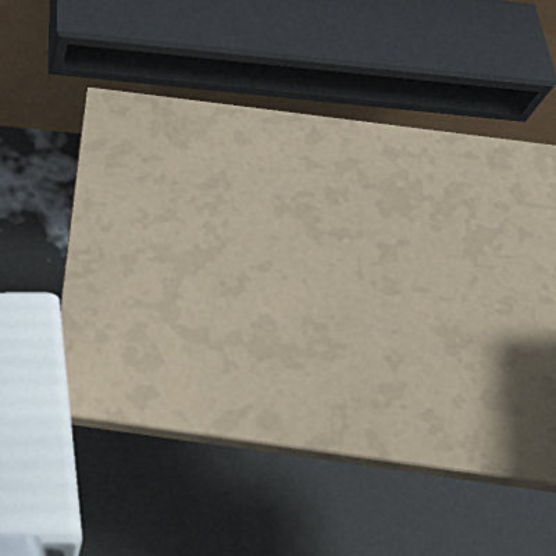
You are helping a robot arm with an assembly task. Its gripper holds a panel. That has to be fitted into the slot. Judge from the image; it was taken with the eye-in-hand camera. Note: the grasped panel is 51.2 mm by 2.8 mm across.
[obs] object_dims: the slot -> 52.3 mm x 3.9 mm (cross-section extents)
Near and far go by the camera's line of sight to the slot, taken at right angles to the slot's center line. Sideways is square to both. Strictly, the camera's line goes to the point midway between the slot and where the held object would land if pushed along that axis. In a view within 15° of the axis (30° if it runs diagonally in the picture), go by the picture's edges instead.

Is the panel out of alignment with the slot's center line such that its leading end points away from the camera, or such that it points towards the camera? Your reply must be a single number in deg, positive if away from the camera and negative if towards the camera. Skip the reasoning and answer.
-5.4
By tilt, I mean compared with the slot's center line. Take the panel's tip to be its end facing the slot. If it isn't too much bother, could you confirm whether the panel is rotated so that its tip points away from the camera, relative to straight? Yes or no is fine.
No
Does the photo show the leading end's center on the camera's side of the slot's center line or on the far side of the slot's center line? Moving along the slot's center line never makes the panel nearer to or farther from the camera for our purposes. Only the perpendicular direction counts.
Far side
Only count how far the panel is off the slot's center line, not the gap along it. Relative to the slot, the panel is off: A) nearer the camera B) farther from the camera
B
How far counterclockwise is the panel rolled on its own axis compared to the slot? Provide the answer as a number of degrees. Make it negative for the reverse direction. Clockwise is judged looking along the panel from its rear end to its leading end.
+3.4
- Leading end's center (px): [317, 122]
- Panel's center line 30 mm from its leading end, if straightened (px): [351, 362]
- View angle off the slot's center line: 48.1°
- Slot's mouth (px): [299, 80]
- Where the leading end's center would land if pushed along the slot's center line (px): [313, 95]
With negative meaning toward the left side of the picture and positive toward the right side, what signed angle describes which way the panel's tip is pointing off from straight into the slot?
+7.3°
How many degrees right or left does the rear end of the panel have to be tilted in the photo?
7.3° right.
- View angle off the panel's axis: 56.0°
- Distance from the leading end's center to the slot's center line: 3.1 mm
